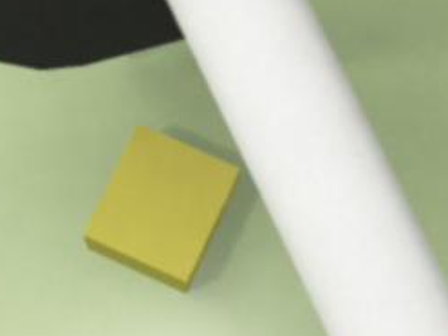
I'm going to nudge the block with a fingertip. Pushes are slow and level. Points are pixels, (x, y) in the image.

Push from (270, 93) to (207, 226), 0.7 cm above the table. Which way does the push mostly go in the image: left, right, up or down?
down

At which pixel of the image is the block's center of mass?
(162, 209)

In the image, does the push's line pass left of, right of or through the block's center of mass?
Right of it

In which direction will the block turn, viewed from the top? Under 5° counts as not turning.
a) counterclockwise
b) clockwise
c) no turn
b
